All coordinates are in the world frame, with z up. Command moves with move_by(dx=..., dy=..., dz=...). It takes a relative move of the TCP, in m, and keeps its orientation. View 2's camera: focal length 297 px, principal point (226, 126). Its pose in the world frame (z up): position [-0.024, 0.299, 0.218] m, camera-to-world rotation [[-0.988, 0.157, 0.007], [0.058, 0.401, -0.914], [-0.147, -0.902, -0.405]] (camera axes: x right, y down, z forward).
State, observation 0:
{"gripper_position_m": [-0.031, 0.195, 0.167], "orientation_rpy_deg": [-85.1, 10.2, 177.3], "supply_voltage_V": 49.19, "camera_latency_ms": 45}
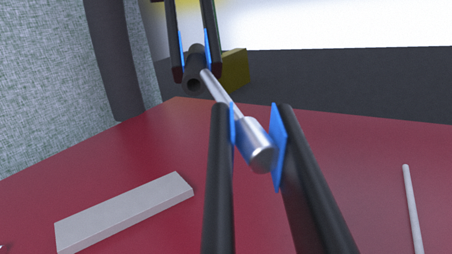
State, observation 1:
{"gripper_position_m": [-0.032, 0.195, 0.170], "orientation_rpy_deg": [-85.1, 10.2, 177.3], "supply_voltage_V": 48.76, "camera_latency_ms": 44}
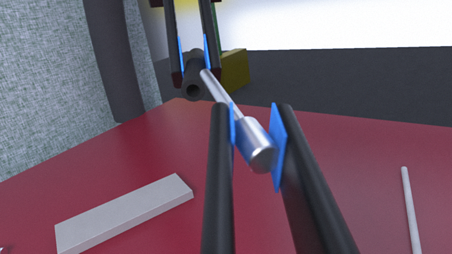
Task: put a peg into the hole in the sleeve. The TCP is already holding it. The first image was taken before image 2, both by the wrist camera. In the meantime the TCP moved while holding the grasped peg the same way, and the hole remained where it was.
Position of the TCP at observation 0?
[-0.031, 0.195, 0.167]
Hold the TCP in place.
move_by(dx=0.000, dy=0.000, dz=0.000)
